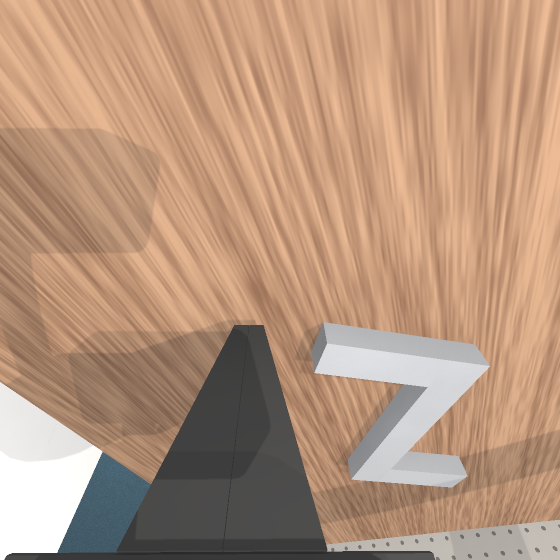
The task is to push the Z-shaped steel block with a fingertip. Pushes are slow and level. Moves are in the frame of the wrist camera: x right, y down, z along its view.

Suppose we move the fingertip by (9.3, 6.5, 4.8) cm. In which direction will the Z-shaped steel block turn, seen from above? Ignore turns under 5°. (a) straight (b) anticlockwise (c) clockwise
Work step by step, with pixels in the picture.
The push goes from (249, 335) to (412, 428).
In the picture, it goes mostly right.
The center of mass is at (402, 423).
The push's line passes through the center of mass.
Pushing right, through the center of mass, slides it with almost no turn.
Answer: a

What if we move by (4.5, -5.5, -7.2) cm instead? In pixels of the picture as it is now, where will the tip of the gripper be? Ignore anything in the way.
(437, 125)
